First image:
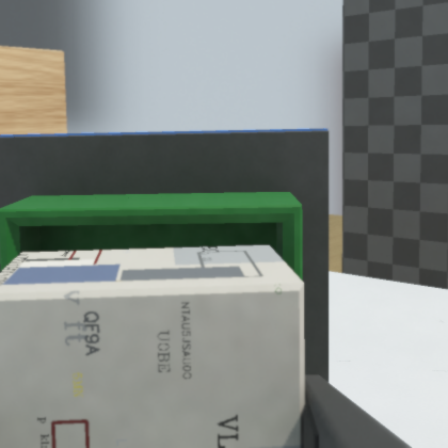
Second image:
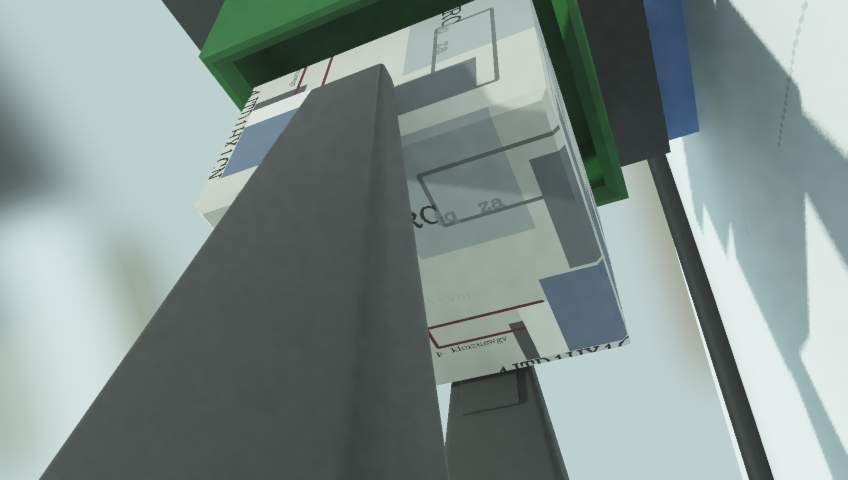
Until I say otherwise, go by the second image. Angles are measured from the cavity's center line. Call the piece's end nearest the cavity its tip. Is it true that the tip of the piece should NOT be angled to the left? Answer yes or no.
no

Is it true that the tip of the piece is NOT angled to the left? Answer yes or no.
yes

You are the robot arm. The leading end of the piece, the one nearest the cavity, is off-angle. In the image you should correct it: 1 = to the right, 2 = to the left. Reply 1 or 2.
2

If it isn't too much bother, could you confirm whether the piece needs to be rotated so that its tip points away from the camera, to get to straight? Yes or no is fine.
No
